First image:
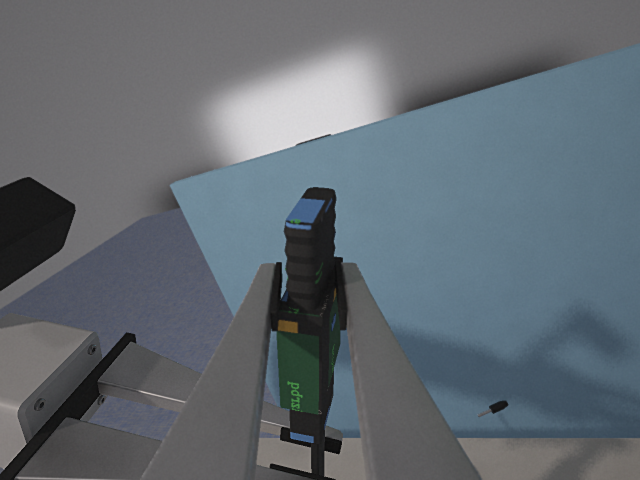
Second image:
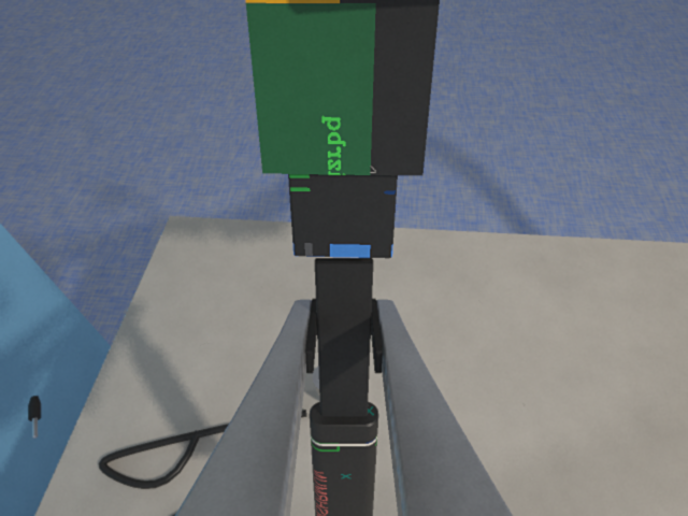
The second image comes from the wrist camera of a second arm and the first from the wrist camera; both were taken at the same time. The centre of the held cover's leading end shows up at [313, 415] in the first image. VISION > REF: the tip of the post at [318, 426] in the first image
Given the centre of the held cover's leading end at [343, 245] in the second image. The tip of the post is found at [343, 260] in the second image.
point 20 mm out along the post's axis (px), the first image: [318, 392]
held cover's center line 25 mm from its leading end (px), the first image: [312, 370]
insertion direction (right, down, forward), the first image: [0.00, 0.89, 0.46]
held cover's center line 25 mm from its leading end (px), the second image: [343, 157]
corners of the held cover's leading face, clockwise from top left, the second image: [298, 233], [390, 235], [392, 259], [293, 256]
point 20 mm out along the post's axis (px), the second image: [343, 195]
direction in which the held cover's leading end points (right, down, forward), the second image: [0.00, 0.85, 0.53]
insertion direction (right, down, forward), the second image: [0.00, 0.85, 0.53]
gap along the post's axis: 6.2 mm
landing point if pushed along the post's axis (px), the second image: [343, 265]
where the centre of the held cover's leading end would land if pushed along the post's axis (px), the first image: [313, 425]
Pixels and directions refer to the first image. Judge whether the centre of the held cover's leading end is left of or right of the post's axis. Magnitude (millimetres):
2.2 mm left
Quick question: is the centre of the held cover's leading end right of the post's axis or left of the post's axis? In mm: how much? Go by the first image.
2.2 mm left
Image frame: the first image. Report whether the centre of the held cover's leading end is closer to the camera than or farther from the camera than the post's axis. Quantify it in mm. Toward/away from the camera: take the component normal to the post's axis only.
0.5 mm farther
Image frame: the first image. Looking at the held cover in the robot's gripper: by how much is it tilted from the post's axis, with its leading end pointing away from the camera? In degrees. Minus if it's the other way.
0.0
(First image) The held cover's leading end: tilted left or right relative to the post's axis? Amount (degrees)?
0.0 deg
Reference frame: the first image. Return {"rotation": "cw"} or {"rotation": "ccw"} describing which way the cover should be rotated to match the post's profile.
{"rotation": "ccw"}
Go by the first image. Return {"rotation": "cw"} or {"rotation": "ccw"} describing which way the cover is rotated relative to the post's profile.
{"rotation": "cw"}
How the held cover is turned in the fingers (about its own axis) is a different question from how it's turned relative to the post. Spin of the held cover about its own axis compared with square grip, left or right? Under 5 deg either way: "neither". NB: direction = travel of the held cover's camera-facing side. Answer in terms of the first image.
left
